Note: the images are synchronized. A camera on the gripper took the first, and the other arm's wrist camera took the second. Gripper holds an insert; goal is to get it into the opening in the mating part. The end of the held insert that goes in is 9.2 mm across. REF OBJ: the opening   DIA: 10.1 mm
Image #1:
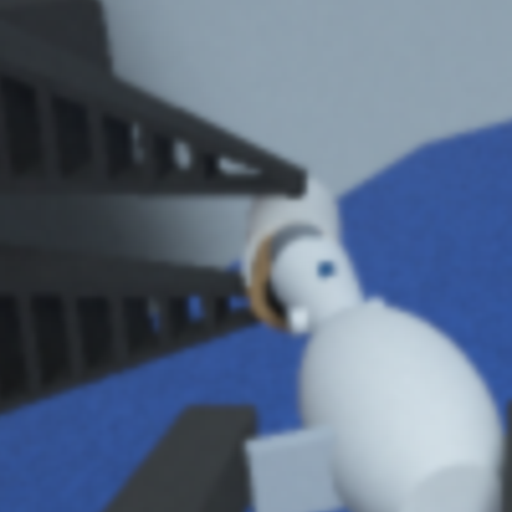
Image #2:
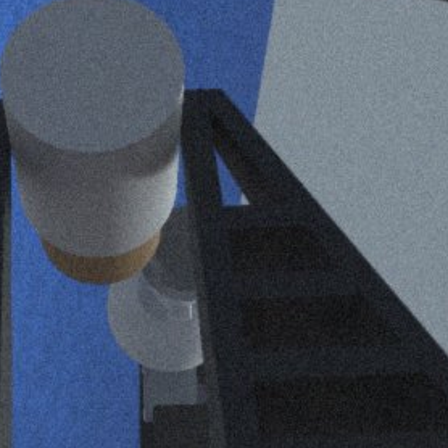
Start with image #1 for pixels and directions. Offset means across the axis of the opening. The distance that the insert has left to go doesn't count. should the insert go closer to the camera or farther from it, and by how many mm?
farther from the camera, 11 mm
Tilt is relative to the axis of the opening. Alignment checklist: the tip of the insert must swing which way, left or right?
right
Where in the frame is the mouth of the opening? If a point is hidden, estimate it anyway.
x=293, y=293
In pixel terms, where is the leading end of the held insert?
x=296, y=248
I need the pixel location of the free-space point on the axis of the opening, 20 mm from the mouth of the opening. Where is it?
x=292, y=345
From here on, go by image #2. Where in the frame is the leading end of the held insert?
x=188, y=240
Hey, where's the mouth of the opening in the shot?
x=100, y=227
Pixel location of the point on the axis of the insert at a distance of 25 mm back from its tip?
x=179, y=274
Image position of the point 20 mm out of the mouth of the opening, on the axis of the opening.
x=103, y=287
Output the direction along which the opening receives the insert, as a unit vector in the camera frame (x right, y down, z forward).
[-0.01, -0.49, -0.87]
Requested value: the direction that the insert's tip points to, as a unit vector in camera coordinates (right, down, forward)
[0.00, -0.30, -0.95]
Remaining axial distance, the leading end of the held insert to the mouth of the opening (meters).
0.008 m
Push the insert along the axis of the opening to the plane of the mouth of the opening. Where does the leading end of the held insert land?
x=191, y=214
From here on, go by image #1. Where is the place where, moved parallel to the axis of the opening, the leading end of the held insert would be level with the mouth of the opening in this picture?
x=296, y=231
